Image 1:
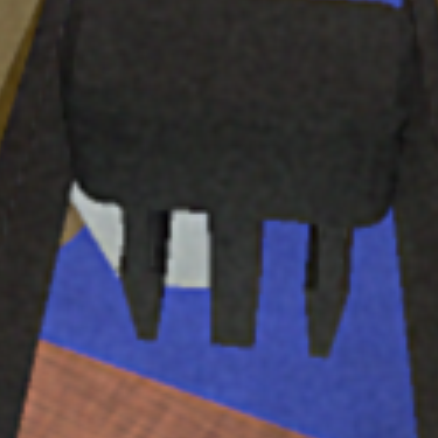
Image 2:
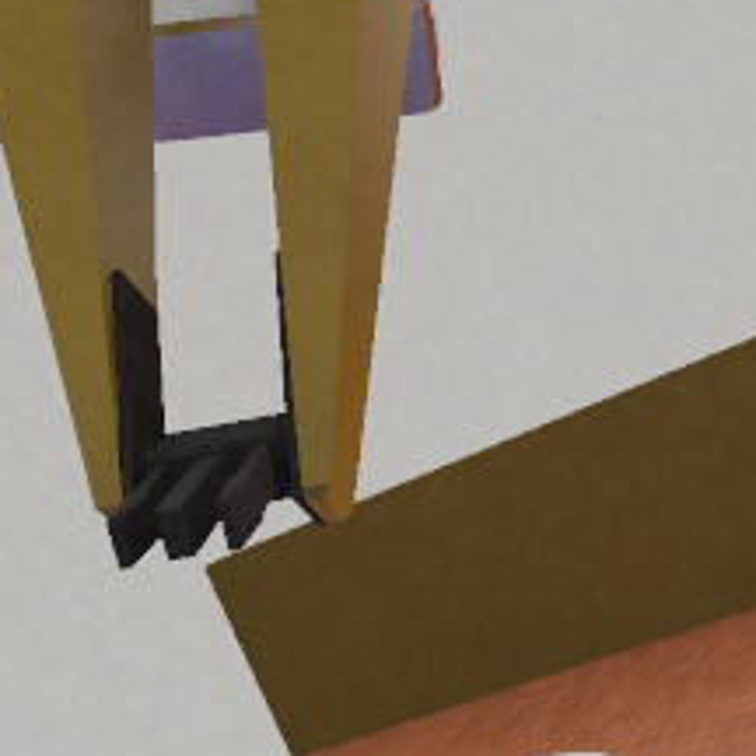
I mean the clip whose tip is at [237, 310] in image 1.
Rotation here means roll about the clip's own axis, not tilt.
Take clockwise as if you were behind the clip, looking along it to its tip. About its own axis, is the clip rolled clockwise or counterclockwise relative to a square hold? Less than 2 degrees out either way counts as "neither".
Clockwise

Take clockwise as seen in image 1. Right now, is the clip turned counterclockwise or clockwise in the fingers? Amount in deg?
Clockwise, 4 degrees

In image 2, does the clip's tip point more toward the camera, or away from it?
Toward

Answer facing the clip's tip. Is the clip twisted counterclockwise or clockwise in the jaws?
Counterclockwise
